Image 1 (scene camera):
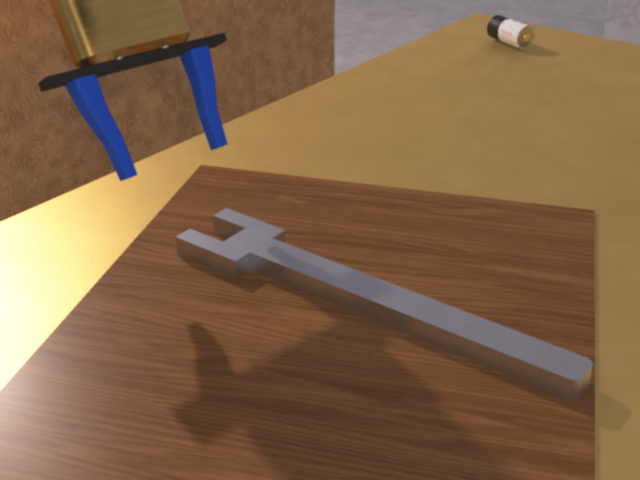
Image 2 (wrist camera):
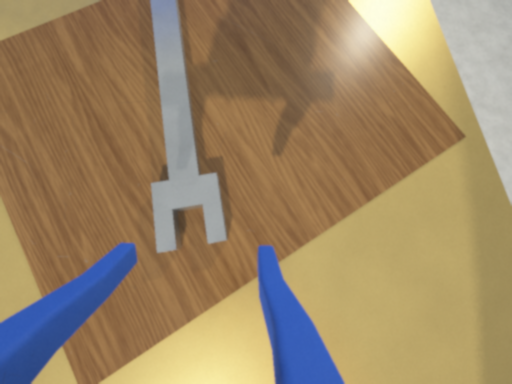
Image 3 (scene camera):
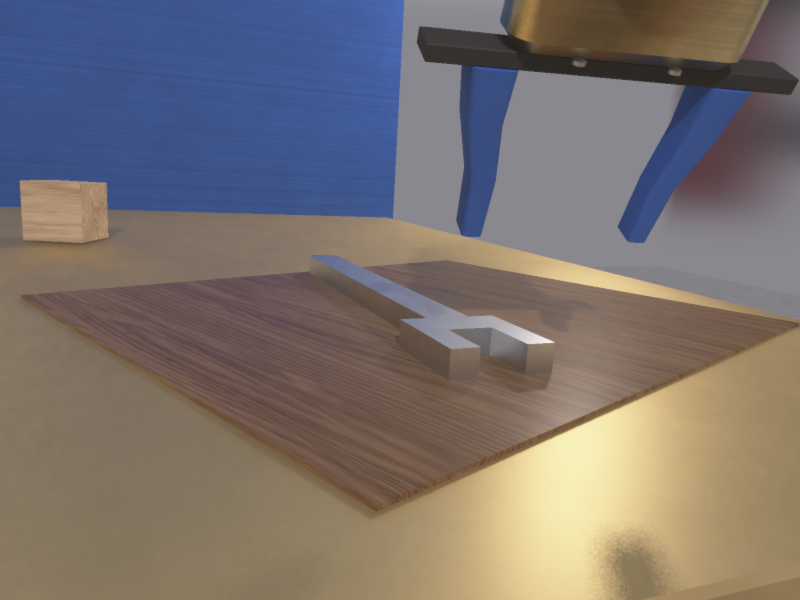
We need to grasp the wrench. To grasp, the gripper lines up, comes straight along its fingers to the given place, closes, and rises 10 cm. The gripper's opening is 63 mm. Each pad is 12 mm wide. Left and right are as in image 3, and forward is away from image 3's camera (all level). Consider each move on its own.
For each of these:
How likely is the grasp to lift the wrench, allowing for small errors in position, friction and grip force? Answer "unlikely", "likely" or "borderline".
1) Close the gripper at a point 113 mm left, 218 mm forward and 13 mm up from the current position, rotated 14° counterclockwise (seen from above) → unlikely
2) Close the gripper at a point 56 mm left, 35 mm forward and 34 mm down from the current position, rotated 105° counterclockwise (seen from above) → unlikely
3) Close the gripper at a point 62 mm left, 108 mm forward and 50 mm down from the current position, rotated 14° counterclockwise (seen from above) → likely
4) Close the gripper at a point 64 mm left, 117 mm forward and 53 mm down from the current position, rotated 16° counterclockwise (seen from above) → likely
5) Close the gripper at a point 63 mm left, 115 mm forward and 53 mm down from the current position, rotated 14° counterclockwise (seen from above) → likely
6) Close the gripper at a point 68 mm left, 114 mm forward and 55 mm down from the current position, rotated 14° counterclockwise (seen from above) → likely
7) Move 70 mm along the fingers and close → unlikely
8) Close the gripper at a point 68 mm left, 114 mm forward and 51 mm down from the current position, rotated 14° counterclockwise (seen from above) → likely
